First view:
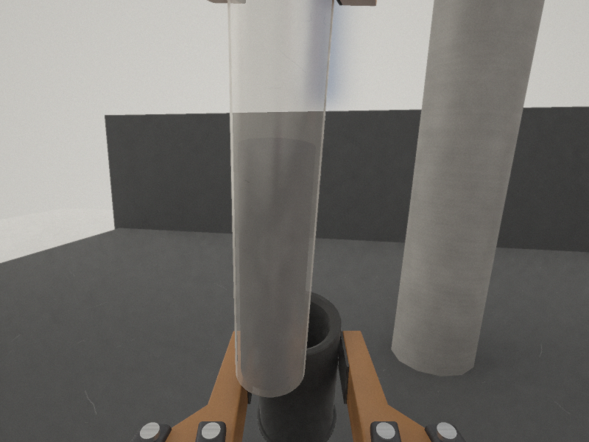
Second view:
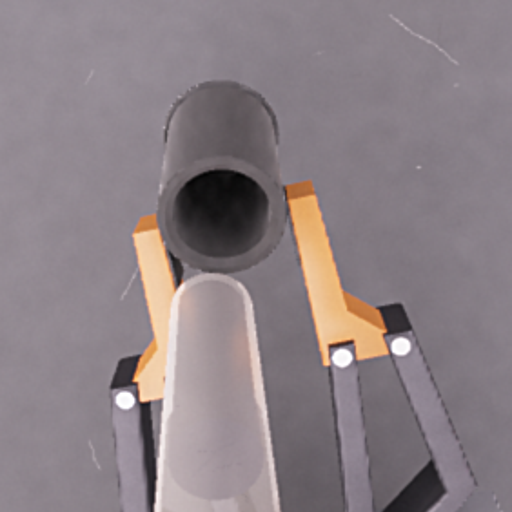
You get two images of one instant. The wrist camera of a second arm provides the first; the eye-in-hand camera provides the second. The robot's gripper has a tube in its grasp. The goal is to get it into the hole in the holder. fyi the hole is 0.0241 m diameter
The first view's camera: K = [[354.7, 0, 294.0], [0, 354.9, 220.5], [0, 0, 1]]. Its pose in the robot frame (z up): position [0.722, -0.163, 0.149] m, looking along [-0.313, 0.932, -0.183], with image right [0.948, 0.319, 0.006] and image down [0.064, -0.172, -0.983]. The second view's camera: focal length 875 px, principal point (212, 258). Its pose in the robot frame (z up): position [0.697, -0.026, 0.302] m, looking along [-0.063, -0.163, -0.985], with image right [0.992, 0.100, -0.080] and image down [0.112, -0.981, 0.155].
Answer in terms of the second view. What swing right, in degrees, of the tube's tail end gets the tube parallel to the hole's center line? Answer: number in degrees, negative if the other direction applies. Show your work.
Tip at (211, 309)
50 mm back along its center line: (214, 411)
If it were straight, that would be at (209, 437)
The difference has a component of 4.6 px right
At about 4.98 px/mm, that's 4.6 / 4.98 = 0.9 mm
Its tail end leans asin(0.9 / 50) = 1° that way, so its tip points left
Answer: -1

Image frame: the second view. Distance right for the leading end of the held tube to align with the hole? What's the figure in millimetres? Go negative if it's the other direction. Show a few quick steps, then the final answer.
Tip at (211, 309), hole at (221, 217)
Gap along the axis ≈ 2.5 mm
Pushed straight in, it lands at (211, 304)
Its miss has a component of 9.4 px left
Scale that way ≈ 4.02 px/mm
Offset = 9.4 / 4.02 = 2.3 mm
Answer: +2.3

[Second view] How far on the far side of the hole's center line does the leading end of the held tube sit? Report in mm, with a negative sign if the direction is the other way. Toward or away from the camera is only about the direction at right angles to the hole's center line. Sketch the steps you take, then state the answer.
The second view: tip at (211, 309), hole at (221, 217)
The first view: tip at (270, 370), hole at (297, 319)
Let g be the gap along the axis, d the offset away from the second view's camera, and s the offset to the right in the second view
s ≈ -2.3 mm
In the second view it looks 23.1 mm out along the axis: 0.43 g + 0.9 d + 0.01 s = 23.1
In the first view it looks -14.9 mm out along the axis: 0.7 g - 0.7 d - 0.16 s = -14.9
Solving: g = 2.6 mm, d = 24.4 mm
Answer: +24.4

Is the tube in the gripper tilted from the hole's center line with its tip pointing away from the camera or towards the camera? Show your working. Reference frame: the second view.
If it were straight, the tube would be seen about 31° from end-on
It's seen about 24° from end-on
Its tail end leans 31 - 24 = 7° towards the camera, so its tip points away from the camera
Answer: away

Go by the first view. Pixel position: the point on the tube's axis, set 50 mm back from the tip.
(274, 215)

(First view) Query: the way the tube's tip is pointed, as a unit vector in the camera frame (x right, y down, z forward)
[-0.05, 0.92, 0.39]

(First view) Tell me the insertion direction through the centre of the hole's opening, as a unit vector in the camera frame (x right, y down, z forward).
[0.00, 0.86, 0.50]

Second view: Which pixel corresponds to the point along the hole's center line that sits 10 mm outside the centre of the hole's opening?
(221, 236)

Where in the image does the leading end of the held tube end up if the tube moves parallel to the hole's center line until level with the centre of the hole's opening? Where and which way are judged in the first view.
(270, 375)
